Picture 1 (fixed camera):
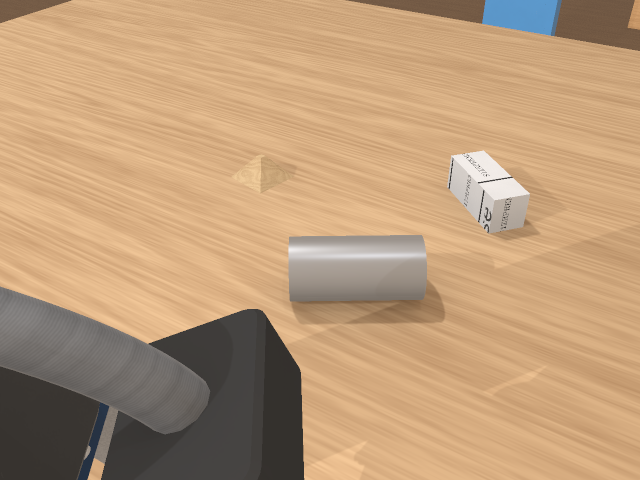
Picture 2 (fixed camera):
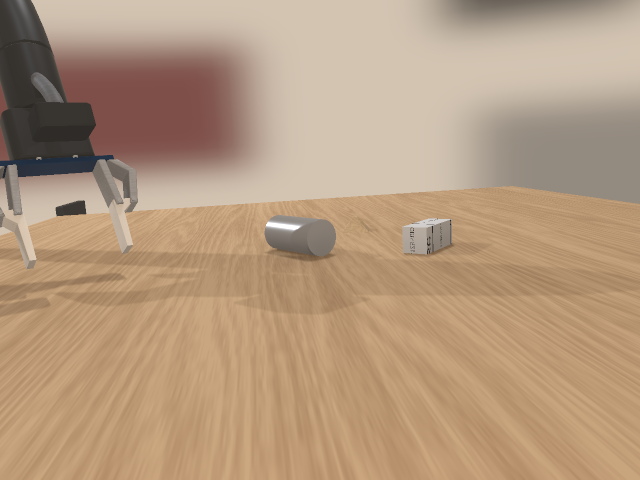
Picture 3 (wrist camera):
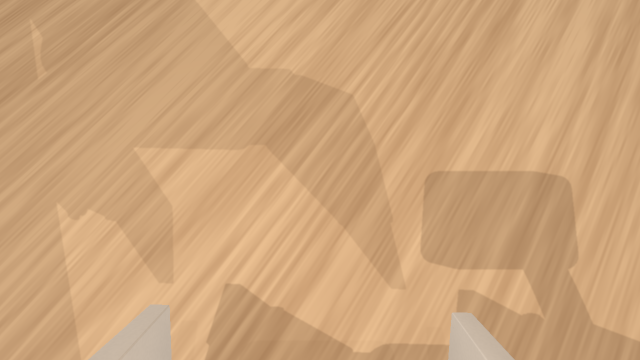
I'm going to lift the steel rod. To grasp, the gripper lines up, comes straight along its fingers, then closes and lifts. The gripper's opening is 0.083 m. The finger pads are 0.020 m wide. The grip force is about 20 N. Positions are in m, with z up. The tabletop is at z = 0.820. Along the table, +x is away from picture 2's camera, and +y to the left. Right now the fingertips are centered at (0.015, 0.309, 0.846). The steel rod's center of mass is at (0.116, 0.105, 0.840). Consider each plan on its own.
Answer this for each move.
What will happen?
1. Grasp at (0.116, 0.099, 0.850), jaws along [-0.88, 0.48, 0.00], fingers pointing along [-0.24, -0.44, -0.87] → It slips out of the fingers as they lift.
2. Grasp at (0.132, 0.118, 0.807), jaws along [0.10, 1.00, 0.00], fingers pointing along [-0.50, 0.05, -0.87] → A finger hits the table on the way in.
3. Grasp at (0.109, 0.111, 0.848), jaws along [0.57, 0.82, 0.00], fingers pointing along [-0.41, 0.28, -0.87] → A finger hits the steel rod on the way in.
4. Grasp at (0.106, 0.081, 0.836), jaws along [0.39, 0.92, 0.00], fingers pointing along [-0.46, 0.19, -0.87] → A finger hits the steel rod on the way in.
